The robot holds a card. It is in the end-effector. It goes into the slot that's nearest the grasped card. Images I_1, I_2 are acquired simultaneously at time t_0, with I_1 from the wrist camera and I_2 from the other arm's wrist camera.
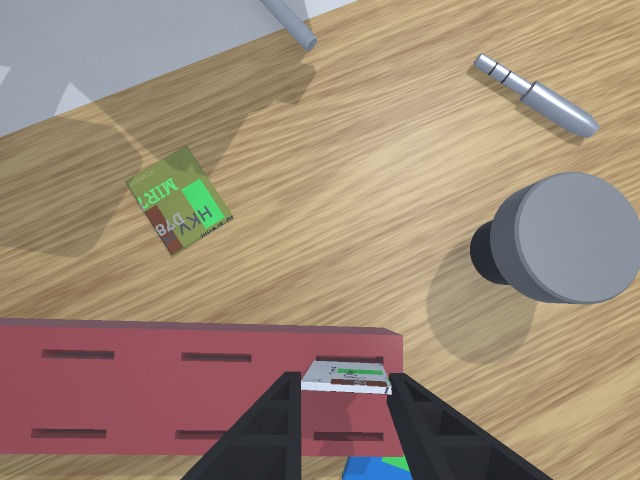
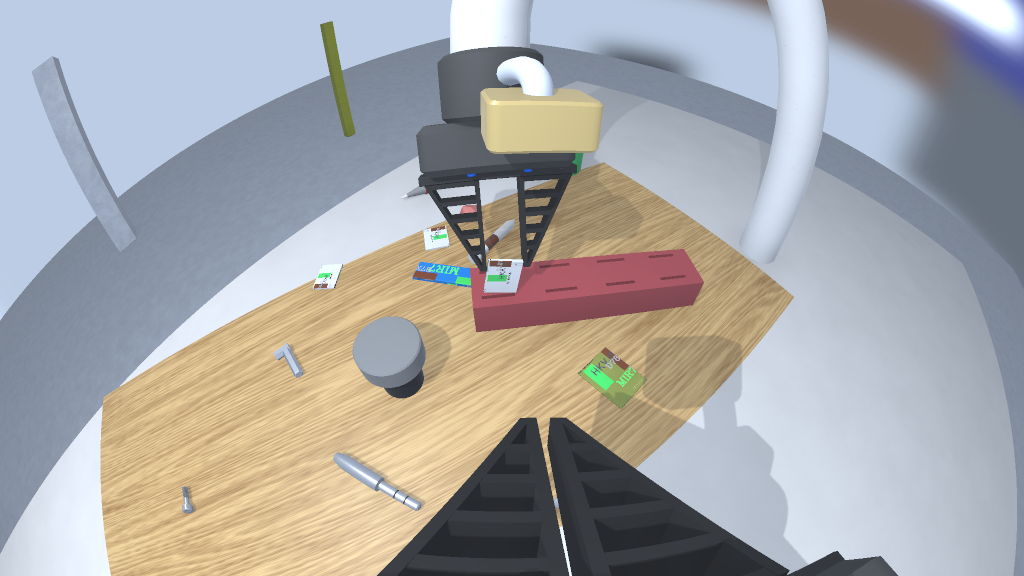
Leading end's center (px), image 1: [347, 365]
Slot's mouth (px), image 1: [349, 360]
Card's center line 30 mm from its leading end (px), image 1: [345, 386]
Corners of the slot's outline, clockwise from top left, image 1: [316, 355], [383, 356], [383, 365], [315, 363]
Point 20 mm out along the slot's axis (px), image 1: [359, 372]
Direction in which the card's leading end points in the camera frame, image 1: [0.11, 0.15, 0.98]
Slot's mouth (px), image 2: [498, 296]
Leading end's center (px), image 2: [499, 291]
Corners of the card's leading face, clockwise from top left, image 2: [483, 290], [515, 290], [516, 292], [483, 292]
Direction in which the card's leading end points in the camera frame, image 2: [-0.15, 0.68, 0.72]
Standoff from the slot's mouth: 3.5 mm
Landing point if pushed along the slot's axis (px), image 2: [500, 294]
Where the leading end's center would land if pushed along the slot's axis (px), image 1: [346, 363]
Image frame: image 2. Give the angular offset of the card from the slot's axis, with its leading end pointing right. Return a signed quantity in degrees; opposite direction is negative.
-9
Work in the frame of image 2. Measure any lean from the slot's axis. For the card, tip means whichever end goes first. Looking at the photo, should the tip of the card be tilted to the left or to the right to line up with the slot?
To the right.
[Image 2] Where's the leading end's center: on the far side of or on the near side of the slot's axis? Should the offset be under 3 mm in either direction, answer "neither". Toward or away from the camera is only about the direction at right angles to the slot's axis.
neither
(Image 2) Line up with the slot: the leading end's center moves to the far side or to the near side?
Near side
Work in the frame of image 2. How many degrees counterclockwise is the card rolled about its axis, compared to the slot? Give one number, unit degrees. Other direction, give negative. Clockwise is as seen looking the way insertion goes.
0
